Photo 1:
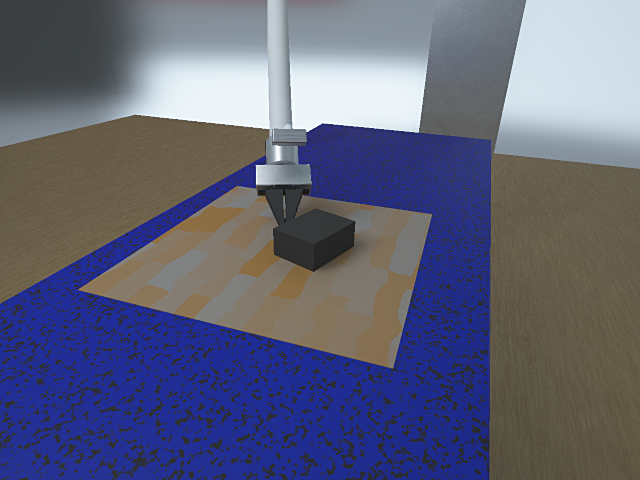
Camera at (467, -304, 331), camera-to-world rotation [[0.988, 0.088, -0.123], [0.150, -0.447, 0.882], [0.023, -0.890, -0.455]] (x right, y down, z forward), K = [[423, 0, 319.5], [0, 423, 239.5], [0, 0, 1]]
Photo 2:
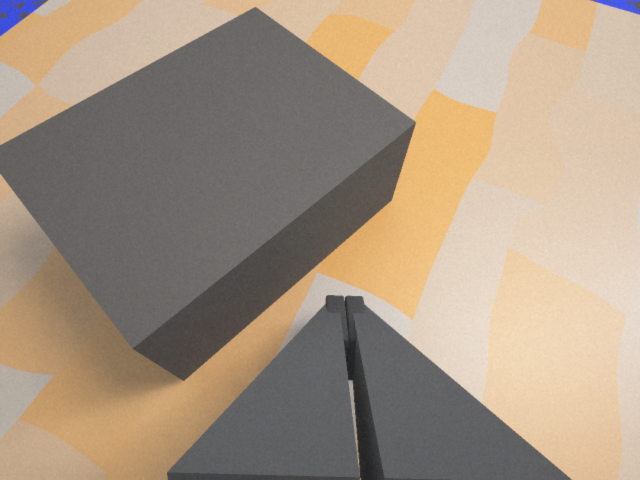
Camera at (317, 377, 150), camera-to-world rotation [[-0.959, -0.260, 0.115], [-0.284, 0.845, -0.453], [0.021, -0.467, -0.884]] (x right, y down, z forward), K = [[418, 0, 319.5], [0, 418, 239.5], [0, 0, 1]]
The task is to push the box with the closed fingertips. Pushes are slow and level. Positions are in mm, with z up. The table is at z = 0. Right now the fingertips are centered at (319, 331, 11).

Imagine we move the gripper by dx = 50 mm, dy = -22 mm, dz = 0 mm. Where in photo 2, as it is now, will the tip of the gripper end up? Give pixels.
(231, 224)

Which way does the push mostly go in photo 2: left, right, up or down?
left

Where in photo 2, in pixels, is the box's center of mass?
(222, 180)

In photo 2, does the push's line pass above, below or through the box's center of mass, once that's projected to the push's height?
Below it

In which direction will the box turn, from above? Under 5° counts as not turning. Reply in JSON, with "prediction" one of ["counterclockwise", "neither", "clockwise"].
{"prediction": "clockwise"}
